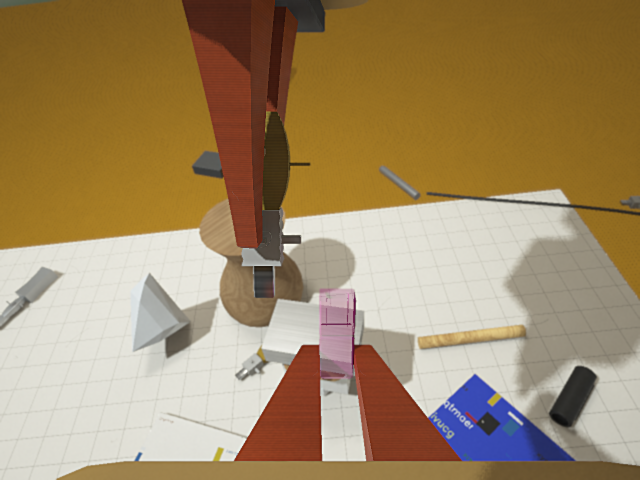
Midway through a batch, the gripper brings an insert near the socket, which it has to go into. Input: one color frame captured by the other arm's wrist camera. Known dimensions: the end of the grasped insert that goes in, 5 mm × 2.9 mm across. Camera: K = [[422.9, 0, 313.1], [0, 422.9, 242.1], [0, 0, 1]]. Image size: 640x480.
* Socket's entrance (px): (337,294)
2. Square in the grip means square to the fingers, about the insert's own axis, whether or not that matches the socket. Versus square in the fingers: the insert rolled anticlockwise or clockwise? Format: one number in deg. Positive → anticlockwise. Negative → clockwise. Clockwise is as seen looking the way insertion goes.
5
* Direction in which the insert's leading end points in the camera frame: [0.00, 0.99, 0.17]
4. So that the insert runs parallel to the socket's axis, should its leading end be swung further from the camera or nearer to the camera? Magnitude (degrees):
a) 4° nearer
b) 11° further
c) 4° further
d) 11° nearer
b
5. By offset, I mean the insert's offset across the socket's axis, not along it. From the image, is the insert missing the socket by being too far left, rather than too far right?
Yes
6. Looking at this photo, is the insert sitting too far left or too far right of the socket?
It's sitting too far left.
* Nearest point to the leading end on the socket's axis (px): (337,293)
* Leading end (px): (264,296)
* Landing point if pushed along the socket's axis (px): (264,297)
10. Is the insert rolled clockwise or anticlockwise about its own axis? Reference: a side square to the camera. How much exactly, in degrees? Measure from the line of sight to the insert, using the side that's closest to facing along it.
8° clockwise
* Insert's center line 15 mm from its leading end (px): (263,236)
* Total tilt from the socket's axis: 11°
